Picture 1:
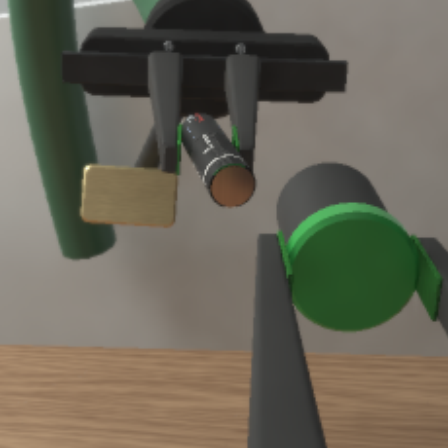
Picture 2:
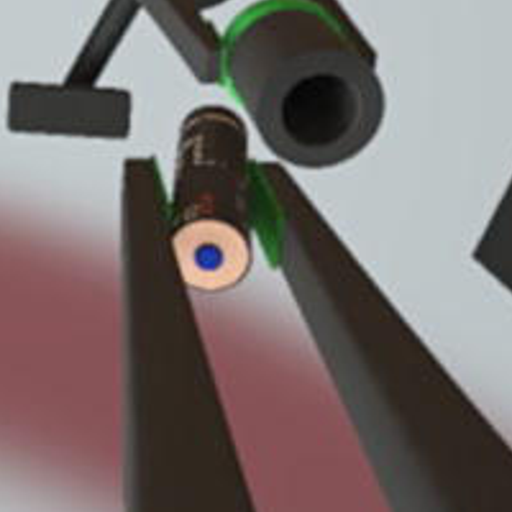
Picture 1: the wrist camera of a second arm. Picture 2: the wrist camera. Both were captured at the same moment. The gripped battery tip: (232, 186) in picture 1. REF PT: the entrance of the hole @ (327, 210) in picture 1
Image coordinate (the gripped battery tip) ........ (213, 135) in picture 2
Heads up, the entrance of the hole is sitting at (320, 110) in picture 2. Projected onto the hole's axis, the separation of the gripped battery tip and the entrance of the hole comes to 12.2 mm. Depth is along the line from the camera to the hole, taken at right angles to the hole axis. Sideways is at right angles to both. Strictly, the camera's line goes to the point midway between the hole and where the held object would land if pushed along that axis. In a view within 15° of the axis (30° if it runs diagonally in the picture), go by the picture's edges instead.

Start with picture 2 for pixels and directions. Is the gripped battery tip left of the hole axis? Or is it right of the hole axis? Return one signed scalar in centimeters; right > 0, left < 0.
-2.22

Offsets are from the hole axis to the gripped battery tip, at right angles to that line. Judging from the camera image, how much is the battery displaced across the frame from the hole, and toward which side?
22.2 mm toward the left

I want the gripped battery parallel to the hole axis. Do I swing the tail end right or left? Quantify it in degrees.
Right, 10°

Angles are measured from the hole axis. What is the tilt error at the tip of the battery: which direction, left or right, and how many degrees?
Right, 10°
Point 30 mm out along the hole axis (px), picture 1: (312, 173)
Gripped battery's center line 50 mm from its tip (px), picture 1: (199, 132)
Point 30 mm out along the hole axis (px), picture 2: (363, 169)
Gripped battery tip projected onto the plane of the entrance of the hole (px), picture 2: (203, 113)
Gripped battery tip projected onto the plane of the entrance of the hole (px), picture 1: (234, 202)
